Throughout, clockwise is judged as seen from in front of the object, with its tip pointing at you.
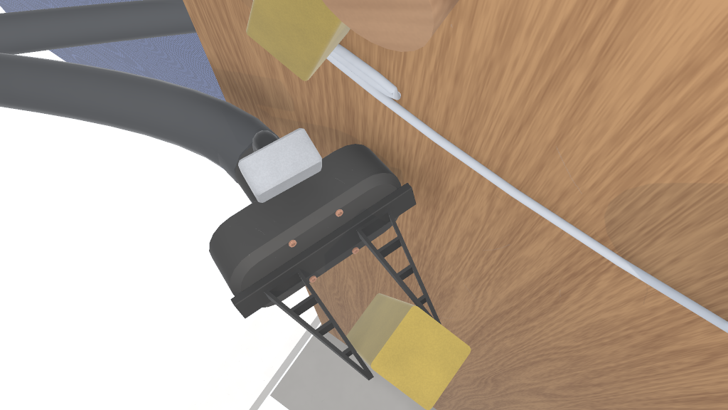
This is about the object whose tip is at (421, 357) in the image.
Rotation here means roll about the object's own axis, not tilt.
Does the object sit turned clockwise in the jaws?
no

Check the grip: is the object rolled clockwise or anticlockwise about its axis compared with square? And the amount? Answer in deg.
anticlockwise, 19°
